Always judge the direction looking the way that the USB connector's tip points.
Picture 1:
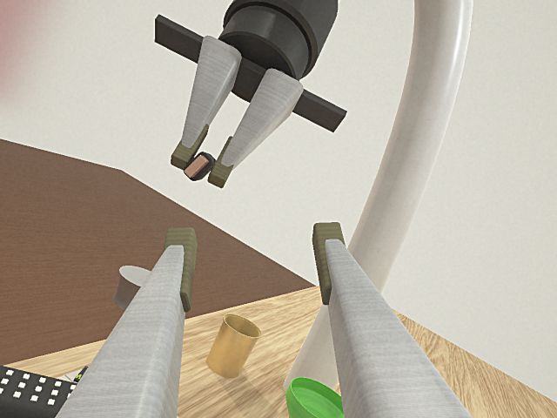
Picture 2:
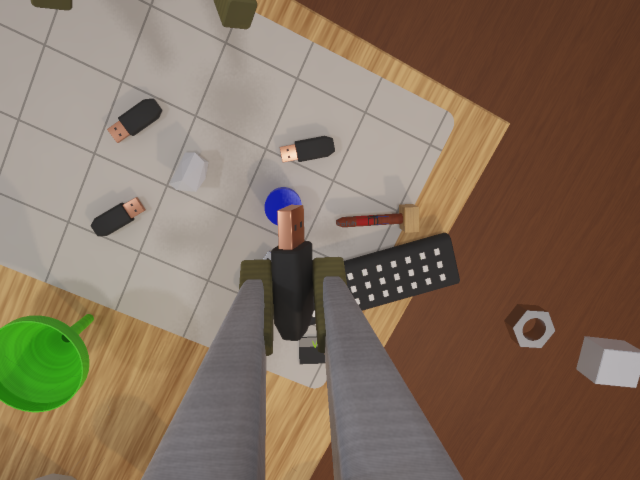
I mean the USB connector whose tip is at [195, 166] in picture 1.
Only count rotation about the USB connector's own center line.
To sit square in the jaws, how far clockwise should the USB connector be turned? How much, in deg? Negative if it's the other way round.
+20
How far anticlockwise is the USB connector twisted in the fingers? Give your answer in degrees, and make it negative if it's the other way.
+20
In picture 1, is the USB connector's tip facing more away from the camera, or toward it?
toward
